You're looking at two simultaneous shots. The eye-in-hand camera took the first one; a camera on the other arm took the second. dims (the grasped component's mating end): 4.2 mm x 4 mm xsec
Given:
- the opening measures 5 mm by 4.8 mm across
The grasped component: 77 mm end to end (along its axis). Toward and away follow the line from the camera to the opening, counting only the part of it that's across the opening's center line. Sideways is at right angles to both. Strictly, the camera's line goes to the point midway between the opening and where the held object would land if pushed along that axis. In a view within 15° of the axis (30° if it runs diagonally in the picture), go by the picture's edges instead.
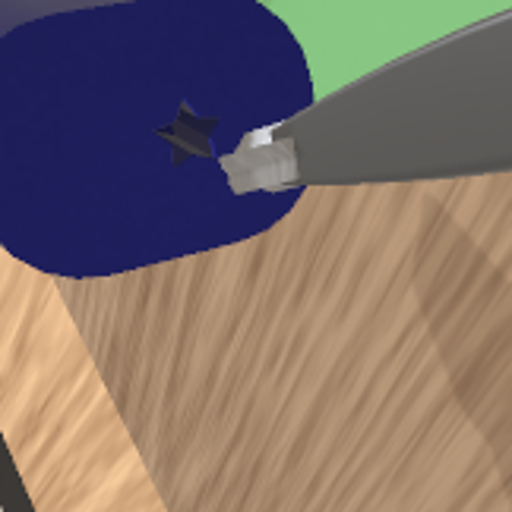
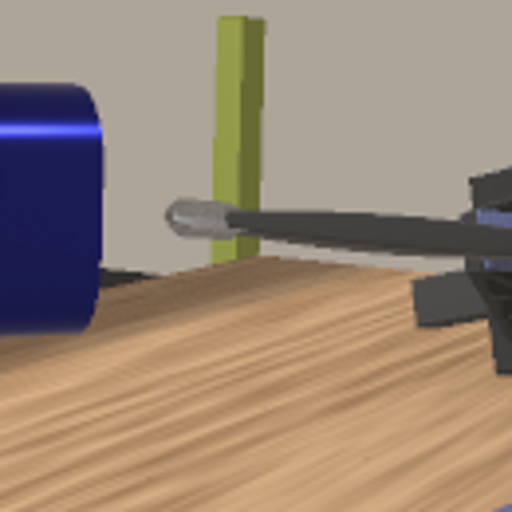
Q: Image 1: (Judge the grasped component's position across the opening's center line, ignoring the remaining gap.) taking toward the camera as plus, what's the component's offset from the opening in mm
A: +1.6 mm
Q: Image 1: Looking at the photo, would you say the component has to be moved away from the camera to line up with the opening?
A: Yes
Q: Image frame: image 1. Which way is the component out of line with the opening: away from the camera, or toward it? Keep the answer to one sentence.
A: It is out of line toward the camera.
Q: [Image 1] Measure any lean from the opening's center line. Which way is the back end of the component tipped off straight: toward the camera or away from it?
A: The back end is tipped toward the camera.
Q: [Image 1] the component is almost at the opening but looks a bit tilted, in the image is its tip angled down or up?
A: its tip is angled down.
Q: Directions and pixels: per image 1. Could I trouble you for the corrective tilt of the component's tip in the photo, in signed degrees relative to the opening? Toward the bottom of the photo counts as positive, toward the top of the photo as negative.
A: -20°
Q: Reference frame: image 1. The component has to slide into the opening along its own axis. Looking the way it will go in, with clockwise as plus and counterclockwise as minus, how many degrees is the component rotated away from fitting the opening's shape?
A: +11°
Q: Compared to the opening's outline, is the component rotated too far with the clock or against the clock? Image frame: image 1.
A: with
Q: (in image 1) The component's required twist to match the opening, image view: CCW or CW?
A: CCW
